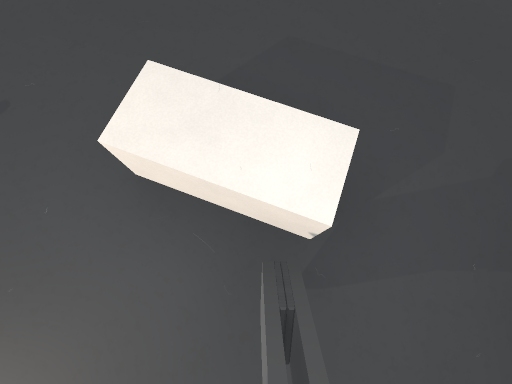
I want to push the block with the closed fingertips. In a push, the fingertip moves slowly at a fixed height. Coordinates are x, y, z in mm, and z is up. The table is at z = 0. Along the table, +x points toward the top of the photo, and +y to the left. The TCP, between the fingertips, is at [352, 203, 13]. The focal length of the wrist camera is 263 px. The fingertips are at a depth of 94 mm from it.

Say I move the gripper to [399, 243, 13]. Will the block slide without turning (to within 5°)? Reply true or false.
false

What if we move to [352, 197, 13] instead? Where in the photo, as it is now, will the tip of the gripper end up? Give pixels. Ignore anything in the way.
[294, 286]

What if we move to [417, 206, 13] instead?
[266, 125]

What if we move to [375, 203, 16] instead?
[277, 219]

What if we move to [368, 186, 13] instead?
[321, 239]
